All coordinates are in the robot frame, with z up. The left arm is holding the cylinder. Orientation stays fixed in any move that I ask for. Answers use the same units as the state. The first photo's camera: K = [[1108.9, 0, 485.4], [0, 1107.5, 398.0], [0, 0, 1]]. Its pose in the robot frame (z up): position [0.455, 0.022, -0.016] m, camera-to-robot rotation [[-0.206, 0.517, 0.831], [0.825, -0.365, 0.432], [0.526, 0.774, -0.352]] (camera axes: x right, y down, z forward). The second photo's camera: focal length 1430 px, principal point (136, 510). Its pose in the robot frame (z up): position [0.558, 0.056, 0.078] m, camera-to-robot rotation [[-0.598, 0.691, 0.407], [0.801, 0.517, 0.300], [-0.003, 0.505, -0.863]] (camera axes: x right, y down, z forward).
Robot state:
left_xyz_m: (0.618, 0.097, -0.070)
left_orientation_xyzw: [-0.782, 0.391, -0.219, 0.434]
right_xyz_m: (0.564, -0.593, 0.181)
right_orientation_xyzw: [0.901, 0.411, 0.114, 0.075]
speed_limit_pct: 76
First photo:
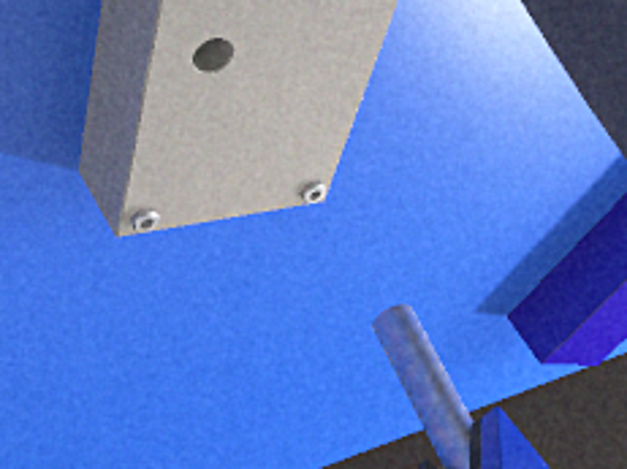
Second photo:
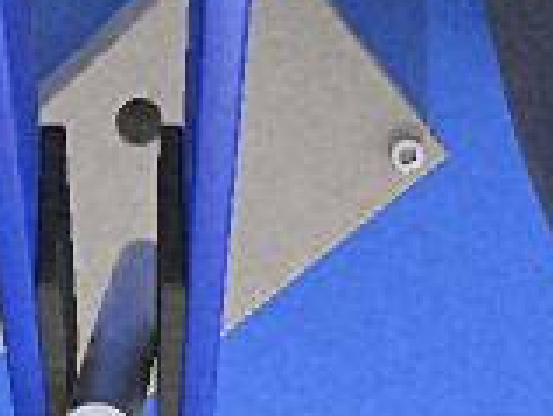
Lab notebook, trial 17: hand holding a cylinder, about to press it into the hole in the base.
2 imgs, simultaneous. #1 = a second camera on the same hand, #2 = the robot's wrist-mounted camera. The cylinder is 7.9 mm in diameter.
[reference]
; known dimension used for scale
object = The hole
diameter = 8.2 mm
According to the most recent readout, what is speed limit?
76%
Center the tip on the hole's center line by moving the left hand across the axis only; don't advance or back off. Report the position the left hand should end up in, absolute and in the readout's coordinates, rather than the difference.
(0.618, 0.096, -0.070)
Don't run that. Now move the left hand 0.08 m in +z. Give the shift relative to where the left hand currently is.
(0.000, 0.000, 0.080)
